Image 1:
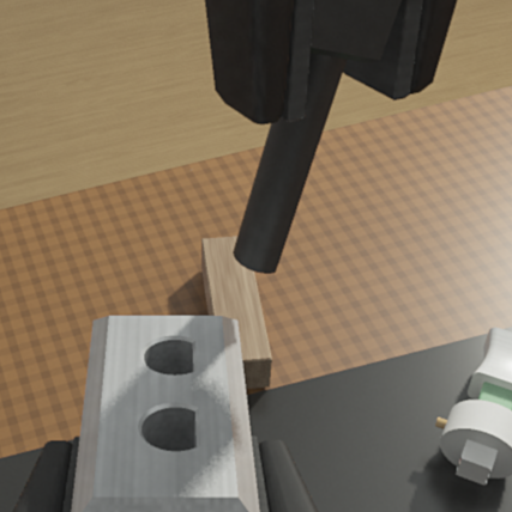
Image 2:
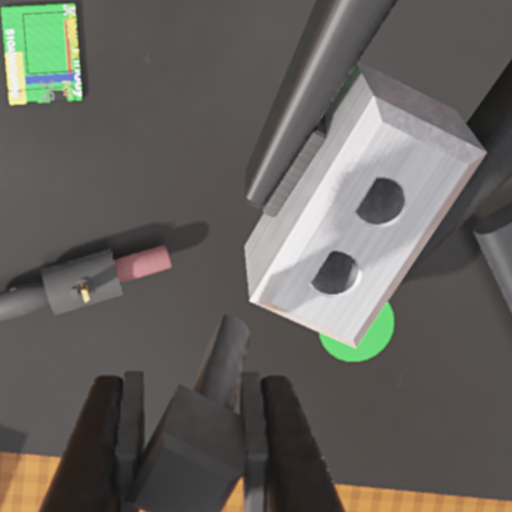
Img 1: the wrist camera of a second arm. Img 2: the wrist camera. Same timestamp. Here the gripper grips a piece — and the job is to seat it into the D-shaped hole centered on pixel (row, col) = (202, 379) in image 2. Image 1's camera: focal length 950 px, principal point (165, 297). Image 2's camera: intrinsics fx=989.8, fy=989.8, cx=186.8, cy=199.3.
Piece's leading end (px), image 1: (258, 257)
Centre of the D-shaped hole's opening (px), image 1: (175, 426)
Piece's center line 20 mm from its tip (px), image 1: (300, 125)
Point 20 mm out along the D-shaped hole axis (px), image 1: (176, 274)
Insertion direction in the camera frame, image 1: [0.00, 0.84, 0.54]
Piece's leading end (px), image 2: (226, 336)
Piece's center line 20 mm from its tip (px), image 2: (210, 393)
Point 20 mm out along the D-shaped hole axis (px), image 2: (405, 264)
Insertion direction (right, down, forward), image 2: [0.01, -0.41, 0.91]
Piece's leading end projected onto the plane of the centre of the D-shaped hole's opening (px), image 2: (225, 317)
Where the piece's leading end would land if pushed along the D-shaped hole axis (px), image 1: (256, 293)

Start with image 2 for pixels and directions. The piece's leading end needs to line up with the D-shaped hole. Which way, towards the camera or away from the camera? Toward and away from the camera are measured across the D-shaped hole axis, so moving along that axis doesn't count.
Towards

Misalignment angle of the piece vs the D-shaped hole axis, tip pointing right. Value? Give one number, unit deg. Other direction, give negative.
+6

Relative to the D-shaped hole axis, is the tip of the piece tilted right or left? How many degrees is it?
6 deg right

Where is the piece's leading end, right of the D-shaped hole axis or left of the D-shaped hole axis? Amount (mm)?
26.6 mm left

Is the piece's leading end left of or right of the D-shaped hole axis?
Left

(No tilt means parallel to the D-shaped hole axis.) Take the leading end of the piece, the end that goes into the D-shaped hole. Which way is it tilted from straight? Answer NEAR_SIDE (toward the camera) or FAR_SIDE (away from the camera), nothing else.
FAR_SIDE

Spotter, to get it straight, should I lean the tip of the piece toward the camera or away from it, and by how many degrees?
Toward the camera, 11°

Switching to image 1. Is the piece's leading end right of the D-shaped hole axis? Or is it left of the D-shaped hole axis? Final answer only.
Right
